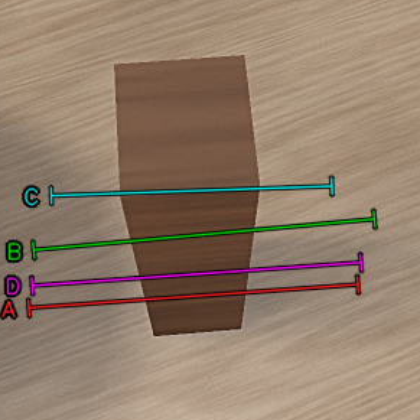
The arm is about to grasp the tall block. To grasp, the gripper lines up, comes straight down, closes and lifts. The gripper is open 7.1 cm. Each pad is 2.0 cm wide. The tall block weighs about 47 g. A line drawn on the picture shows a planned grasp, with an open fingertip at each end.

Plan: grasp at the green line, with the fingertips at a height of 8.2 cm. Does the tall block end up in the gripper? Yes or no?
Yes
